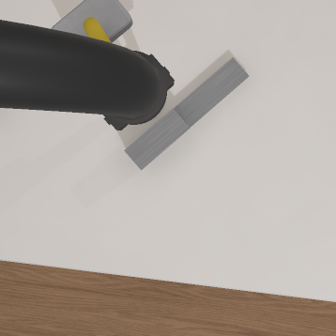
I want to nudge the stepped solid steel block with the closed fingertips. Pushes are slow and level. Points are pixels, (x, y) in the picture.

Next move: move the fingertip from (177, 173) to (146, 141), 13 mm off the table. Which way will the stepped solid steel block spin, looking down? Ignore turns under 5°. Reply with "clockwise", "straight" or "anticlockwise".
clockwise
